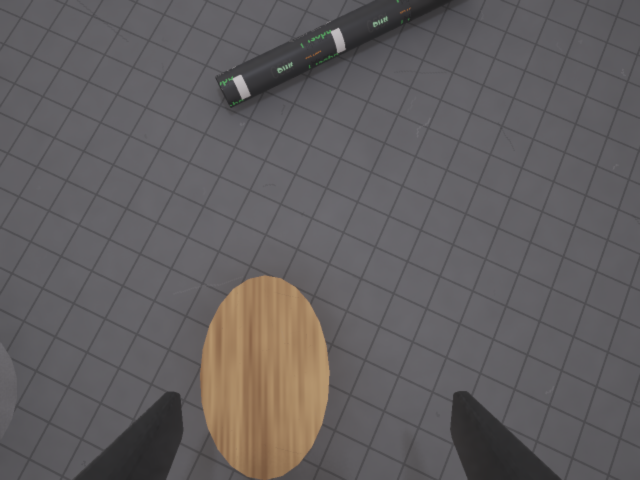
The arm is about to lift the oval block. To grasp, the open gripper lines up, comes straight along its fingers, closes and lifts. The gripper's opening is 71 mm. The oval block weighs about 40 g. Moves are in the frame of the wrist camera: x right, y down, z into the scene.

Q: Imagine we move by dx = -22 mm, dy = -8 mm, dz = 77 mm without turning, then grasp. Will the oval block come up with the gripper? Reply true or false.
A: true

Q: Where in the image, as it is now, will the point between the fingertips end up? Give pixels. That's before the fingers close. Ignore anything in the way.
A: (267, 325)

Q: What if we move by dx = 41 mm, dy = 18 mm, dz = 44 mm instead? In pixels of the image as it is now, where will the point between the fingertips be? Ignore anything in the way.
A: (429, 413)

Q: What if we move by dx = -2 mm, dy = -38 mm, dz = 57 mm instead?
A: (311, 260)

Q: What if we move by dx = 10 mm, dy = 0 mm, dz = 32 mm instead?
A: (348, 374)

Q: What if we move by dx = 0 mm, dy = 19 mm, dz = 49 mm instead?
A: (317, 412)

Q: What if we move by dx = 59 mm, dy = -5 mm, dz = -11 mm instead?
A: (566, 412)

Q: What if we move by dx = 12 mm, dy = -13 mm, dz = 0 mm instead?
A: (363, 362)

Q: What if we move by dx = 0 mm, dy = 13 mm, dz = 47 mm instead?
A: (317, 397)
